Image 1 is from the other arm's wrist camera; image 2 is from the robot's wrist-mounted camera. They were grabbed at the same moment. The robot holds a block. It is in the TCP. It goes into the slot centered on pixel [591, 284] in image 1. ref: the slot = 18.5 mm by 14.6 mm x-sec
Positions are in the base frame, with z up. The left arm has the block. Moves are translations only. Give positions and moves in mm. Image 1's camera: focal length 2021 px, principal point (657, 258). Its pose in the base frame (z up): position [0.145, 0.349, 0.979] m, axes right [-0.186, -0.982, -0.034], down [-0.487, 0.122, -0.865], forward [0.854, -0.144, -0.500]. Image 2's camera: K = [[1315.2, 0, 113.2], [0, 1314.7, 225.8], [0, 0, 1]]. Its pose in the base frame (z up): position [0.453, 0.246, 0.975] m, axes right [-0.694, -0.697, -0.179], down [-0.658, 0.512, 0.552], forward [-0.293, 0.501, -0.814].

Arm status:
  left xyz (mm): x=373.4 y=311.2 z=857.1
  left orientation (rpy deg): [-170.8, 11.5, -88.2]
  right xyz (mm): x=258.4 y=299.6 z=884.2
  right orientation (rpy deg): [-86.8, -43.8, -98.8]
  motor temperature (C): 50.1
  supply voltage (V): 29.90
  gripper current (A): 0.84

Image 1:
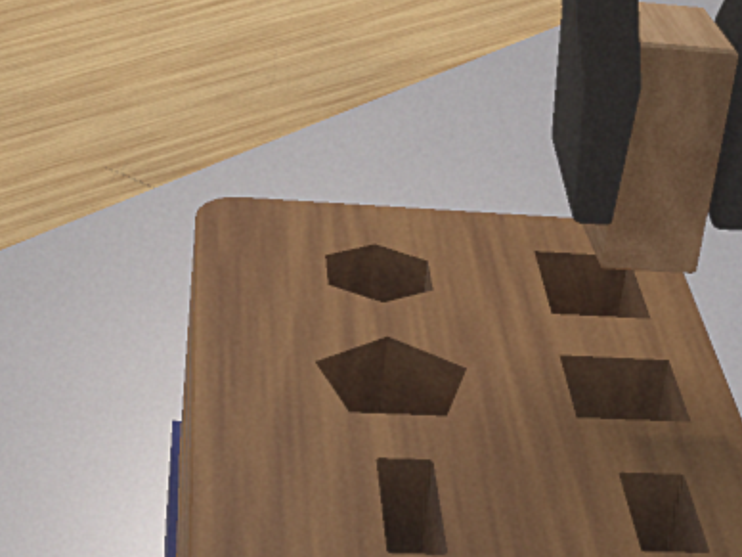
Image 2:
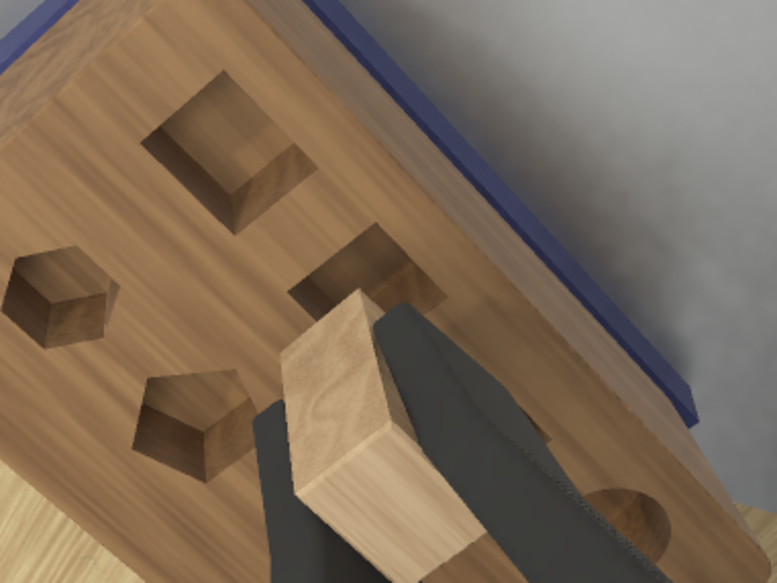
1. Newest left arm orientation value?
[-170.8, 11.5, -88.2]
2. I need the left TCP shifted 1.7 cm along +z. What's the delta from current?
x=0.0 y=0.0 z=17.0
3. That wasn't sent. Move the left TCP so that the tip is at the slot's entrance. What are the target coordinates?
x=398.2 y=314.0 z=837.1
